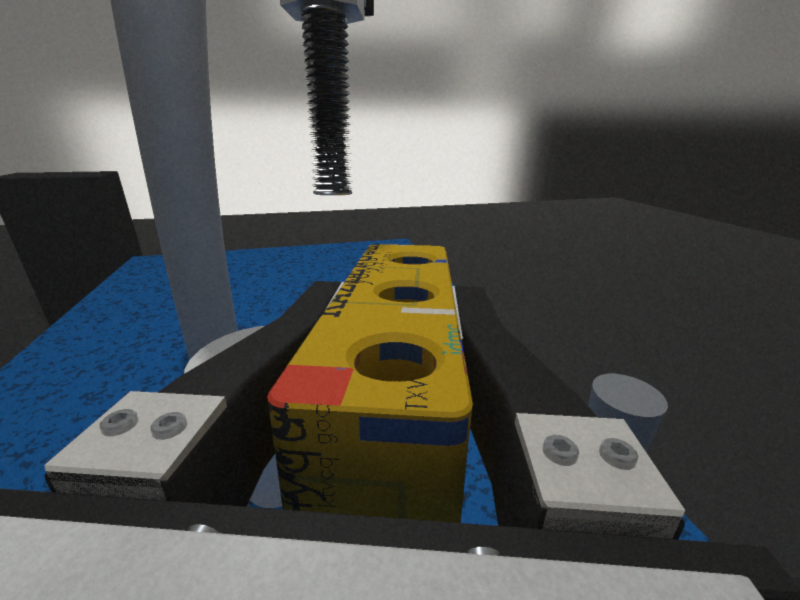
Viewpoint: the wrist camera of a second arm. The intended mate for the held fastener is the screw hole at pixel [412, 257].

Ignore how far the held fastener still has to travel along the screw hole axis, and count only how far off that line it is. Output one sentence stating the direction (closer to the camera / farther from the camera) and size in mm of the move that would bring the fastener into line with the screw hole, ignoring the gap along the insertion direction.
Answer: Move it 5 mm closer to the camera.
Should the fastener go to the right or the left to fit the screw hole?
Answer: It should go to the right.
